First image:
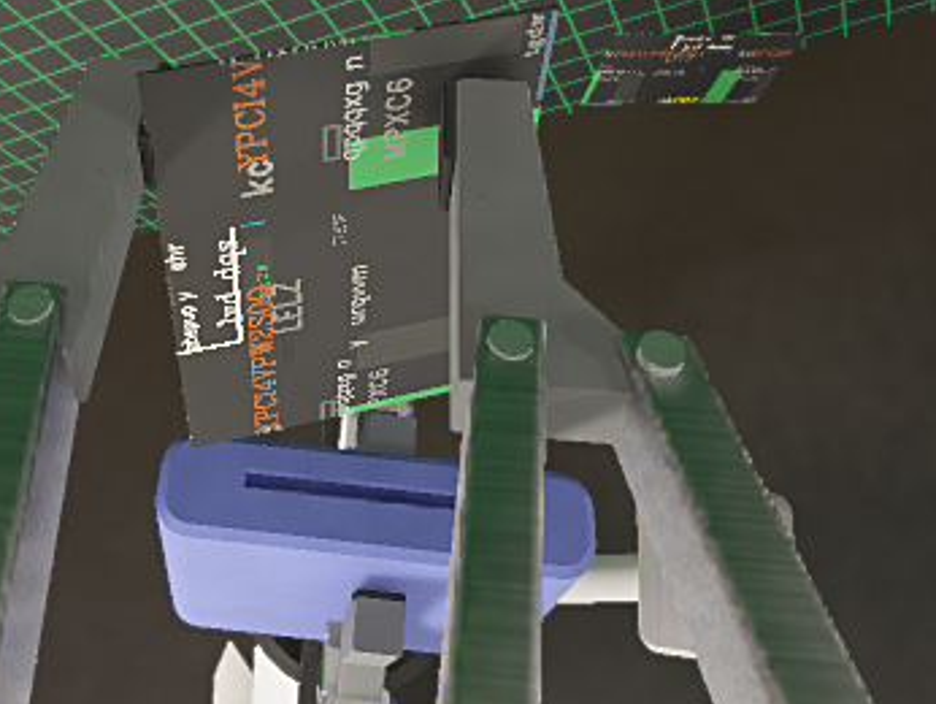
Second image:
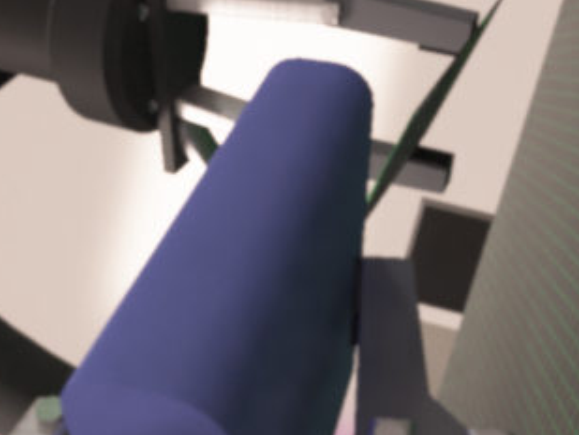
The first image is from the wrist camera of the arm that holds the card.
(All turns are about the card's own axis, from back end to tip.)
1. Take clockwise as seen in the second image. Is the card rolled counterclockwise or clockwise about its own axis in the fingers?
clockwise

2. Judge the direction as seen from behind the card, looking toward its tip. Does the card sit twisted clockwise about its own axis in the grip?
no

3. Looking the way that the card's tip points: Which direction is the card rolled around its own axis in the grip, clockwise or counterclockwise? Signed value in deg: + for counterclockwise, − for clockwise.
19

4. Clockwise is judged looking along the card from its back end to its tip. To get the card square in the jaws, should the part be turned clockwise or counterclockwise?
clockwise
